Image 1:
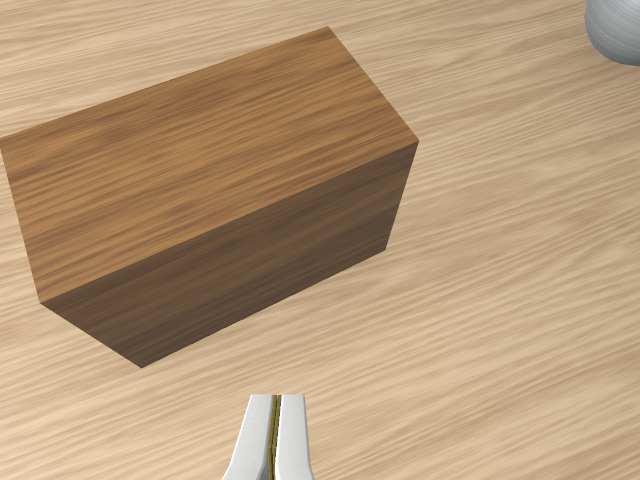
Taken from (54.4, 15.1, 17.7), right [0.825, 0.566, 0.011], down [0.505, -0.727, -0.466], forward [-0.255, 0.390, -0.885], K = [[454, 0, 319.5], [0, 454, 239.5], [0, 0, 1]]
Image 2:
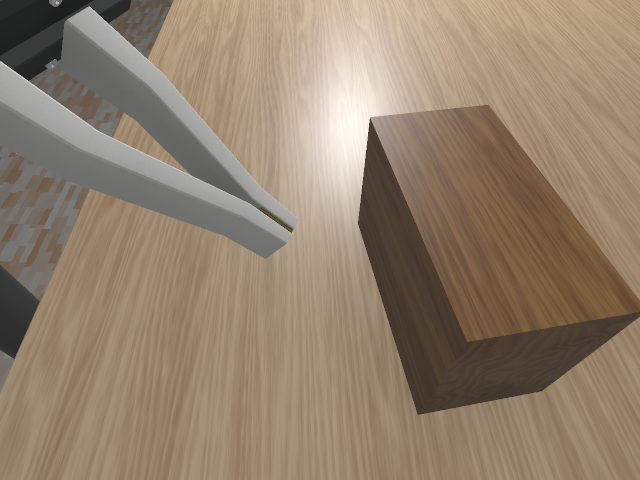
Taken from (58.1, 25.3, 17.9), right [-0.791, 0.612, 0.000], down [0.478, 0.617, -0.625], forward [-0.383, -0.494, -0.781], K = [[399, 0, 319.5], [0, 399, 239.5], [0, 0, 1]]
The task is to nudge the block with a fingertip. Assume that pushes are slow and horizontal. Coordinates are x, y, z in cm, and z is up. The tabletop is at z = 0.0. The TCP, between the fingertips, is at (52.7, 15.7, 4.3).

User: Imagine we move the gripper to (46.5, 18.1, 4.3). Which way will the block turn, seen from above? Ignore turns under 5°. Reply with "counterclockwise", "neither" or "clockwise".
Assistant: clockwise
